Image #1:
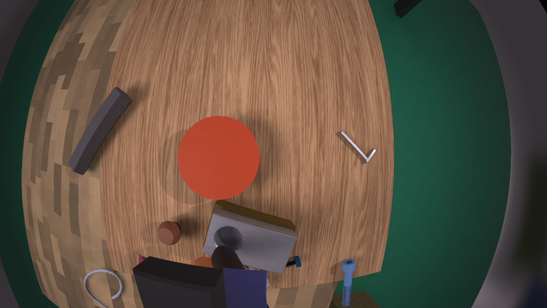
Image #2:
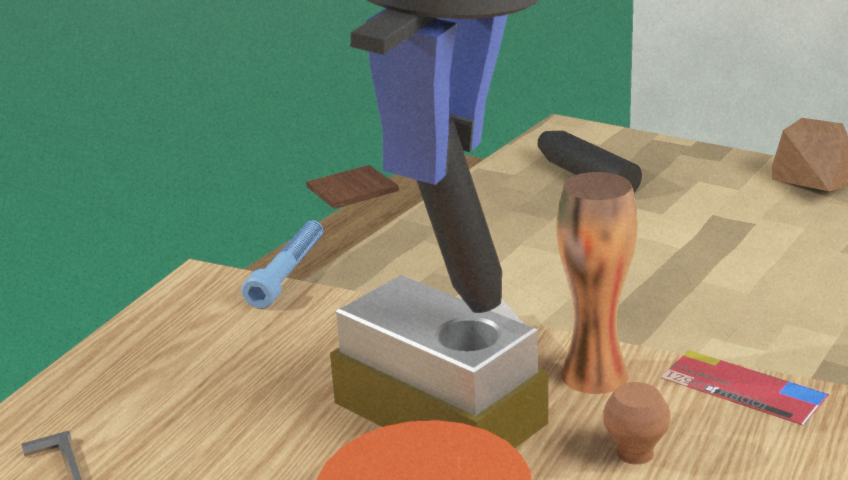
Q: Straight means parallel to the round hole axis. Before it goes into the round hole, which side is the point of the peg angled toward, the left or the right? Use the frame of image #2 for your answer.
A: It's angled toward the right.
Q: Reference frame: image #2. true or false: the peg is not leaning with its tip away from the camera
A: true
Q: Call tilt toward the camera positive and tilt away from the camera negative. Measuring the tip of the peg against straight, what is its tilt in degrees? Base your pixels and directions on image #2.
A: +7°
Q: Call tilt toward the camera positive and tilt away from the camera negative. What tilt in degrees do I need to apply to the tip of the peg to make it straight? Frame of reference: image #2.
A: -7°
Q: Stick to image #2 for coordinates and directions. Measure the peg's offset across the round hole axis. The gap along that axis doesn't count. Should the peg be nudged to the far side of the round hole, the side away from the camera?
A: No
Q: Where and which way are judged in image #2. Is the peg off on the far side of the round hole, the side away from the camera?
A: Yes
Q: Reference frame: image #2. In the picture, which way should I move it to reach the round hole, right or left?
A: left
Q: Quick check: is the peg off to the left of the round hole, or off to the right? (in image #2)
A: It's off to the right.
